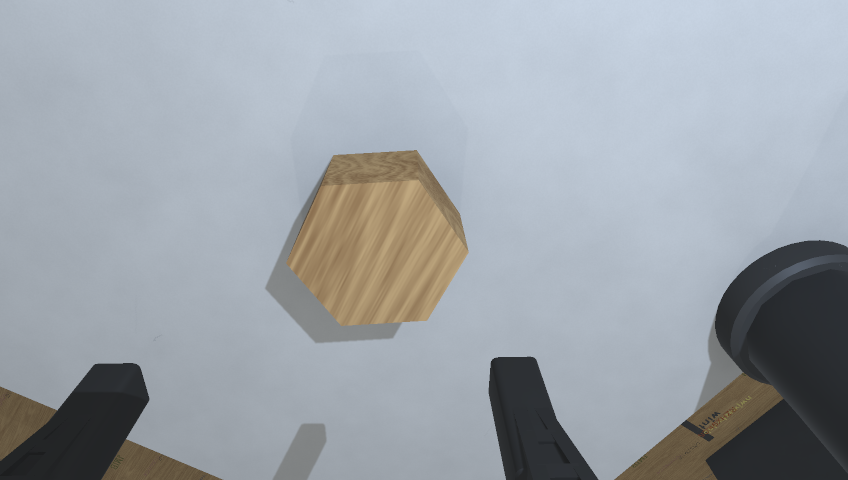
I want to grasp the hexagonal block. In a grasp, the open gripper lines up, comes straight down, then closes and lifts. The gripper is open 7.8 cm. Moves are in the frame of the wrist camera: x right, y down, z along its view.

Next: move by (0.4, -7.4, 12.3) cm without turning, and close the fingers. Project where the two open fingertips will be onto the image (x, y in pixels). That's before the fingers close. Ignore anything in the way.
(296, 149) and (466, 149)

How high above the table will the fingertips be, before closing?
2.1 cm

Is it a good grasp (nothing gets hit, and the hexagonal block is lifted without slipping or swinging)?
No.
